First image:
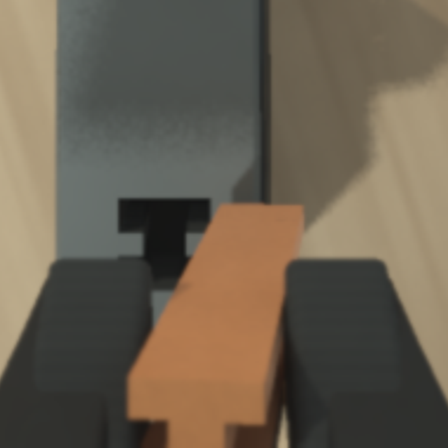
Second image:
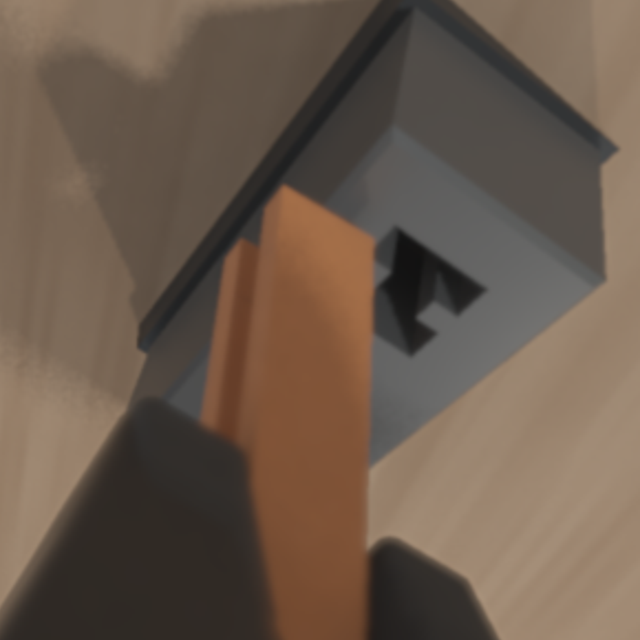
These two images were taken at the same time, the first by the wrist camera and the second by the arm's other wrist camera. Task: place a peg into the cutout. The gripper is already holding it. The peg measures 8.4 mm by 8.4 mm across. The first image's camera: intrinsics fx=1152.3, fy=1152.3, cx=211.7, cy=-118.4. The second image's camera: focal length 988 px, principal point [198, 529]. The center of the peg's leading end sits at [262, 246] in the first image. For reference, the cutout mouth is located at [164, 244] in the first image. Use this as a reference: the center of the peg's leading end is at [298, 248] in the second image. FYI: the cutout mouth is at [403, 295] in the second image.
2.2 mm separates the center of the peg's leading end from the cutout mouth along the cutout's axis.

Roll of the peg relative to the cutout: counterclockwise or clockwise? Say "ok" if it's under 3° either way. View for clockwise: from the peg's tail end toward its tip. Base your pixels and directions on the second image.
ok

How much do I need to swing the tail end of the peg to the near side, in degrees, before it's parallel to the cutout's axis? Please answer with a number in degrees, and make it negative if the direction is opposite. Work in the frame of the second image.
+3

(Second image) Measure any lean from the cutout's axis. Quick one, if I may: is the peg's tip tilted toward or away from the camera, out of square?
Toward

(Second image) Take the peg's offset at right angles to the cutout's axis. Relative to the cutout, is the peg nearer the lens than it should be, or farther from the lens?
Nearer

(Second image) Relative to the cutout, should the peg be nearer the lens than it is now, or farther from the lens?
Farther

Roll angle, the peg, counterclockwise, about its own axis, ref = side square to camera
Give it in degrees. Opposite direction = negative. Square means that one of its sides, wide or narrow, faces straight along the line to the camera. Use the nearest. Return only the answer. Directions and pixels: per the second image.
-30

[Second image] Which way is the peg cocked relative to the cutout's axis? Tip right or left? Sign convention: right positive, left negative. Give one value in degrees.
-6

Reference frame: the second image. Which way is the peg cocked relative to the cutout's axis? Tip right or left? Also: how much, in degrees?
6° left
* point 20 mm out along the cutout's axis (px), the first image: [152, 306]
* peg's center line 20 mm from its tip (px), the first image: [241, 309]
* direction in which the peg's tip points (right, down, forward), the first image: [0.13, 0.05, 0.99]
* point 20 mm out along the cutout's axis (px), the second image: [377, 471]
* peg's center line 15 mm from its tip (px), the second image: [285, 388]
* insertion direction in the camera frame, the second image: [0.22, -0.76, 0.61]
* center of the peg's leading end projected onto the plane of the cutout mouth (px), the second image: [302, 232]
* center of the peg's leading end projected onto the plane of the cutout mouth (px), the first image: [261, 240]

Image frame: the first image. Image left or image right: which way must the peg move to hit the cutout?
Image left
